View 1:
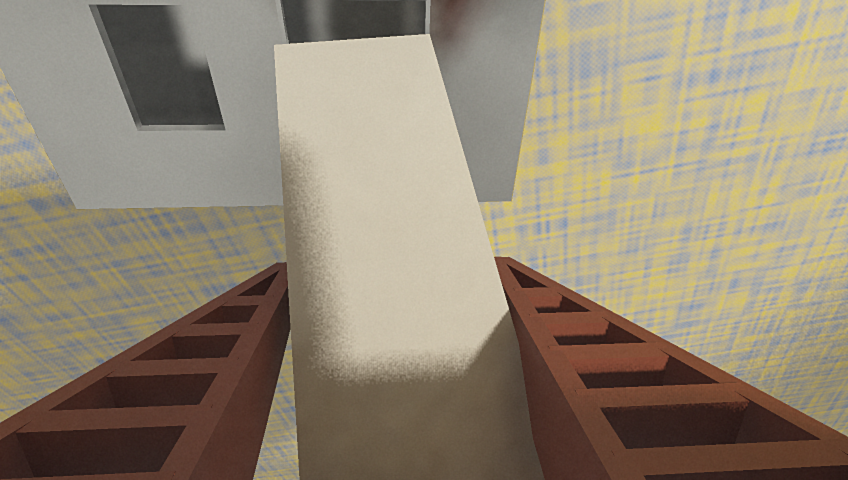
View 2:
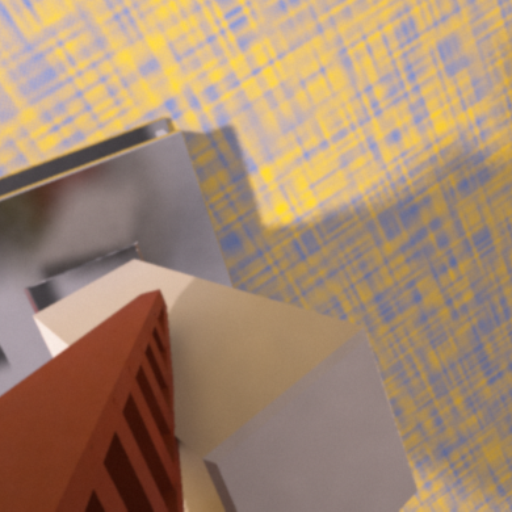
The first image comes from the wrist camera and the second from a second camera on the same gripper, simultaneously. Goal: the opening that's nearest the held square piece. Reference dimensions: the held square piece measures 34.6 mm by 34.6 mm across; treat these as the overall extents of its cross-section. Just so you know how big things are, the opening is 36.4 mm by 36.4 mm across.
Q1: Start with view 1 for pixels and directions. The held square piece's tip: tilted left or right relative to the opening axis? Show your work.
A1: Tip at (356, 93)
50 mm back along its center line: (385, 268)
If it were straight, that would be at (345, 216)
The difference has a component of 48.2 px right
At about 5.24 px/mm, that's 48.2 / 5.24 = 9.2 mm
Its tail end leans asin(9.2 / 50) = 11° that way, so its tip points left
Final answer: left
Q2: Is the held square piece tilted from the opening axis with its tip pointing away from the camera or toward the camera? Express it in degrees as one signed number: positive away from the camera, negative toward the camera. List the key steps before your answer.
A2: Tip at (356, 93)
50 mm back along its center line: (385, 268)
If it were straight, that would be at (345, 216)
The difference has a component of 58.7 px away from the camera
At about 3.92 px/mm, that's 58.7 / 3.92 = 15.0 mm
Its tail end leans asin(15.0 / 50) = 17° that way, so its tip points toward the camera
Final answer: -17
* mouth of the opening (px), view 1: (358, 72)
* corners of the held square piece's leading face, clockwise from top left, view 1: (280, 45), (423, 35), (416, 131), (301, 142)
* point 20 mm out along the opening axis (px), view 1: (355, 105)
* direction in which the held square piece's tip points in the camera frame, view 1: [-0.18, -0.85, 0.49]
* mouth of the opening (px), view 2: (102, 313)
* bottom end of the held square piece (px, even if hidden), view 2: (106, 333)
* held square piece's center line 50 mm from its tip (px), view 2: (183, 383)
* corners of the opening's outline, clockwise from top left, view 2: (27, 290), (135, 246), (170, 334), (71, 378)
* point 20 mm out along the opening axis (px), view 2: (109, 345)
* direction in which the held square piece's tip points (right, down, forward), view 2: [-0.52, -0.02, 0.85]
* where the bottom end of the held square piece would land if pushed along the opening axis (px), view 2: (102, 313)
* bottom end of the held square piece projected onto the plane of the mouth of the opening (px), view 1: (358, 72)
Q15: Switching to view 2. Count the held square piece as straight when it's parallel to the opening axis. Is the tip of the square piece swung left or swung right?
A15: It's swung left.
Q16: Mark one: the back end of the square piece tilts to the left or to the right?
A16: right
